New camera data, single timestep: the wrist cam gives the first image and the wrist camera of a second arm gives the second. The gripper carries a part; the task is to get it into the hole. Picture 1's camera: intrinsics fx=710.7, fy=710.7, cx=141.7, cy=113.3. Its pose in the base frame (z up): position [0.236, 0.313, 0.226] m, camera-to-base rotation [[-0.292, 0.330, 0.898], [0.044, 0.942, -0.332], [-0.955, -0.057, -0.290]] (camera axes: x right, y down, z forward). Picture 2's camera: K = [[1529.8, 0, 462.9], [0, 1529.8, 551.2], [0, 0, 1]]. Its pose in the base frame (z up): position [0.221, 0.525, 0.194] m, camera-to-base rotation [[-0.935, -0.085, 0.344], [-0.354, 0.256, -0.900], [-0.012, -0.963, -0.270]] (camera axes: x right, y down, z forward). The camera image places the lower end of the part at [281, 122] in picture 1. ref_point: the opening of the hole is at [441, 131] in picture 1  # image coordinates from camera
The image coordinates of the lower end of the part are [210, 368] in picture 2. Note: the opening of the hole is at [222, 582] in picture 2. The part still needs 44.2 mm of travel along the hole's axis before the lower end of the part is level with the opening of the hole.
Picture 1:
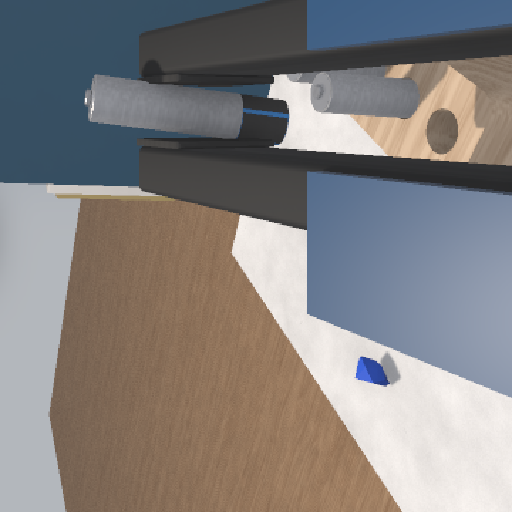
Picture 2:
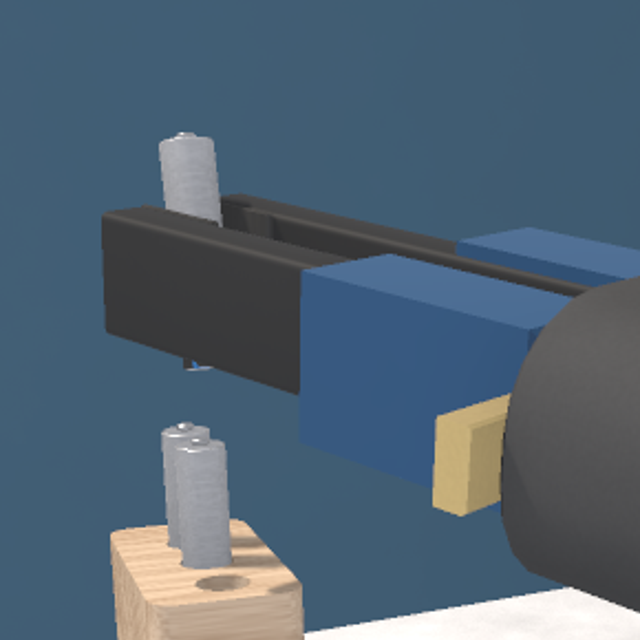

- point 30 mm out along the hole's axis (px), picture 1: [335, 124]
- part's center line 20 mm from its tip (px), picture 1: [196, 111]
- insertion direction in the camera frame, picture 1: [0.96, 0.06, 0.29]
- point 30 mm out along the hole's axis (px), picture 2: [214, 439]
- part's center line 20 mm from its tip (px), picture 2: [199, 265]
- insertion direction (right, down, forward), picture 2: [0.01, 0.96, 0.27]
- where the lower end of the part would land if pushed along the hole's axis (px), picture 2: [223, 583]
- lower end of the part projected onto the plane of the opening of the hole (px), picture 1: [442, 132]
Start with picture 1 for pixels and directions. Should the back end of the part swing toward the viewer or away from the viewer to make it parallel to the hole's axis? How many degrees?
toward, 9°
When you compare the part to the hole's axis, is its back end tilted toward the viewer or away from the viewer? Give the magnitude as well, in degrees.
away, 9°
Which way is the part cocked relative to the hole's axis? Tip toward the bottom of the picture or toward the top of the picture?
down
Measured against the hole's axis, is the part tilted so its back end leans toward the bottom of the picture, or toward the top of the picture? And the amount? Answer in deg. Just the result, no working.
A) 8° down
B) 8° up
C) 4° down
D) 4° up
D
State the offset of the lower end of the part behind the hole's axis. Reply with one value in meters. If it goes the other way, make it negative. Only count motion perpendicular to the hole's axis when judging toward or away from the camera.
-0.0003
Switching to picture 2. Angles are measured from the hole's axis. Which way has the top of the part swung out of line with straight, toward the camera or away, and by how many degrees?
Away from the camera, 10°
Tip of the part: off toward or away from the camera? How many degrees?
Toward, 10°
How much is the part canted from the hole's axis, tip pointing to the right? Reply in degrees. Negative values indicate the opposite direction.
3
